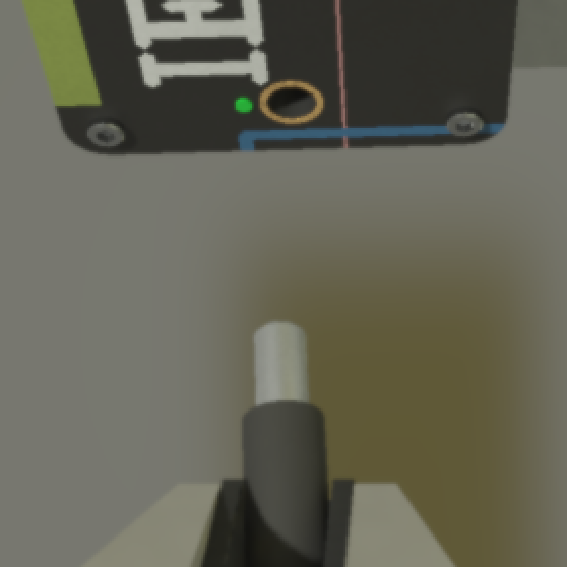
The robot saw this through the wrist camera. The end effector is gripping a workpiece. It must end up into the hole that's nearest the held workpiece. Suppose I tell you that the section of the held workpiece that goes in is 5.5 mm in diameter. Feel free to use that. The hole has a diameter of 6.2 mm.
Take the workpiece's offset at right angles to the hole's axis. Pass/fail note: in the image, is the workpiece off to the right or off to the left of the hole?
Off to the left
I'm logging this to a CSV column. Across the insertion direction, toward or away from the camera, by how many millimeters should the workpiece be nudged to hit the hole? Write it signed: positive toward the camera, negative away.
-4.8
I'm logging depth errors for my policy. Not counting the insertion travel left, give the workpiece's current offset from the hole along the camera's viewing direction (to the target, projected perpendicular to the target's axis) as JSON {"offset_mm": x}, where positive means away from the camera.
{"offset_mm": -4.8}
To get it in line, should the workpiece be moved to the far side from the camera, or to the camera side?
To the far side from the camera, 4.8 mm.
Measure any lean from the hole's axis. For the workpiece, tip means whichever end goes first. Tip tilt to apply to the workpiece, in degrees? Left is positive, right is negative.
-2°
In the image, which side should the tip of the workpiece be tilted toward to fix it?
Right
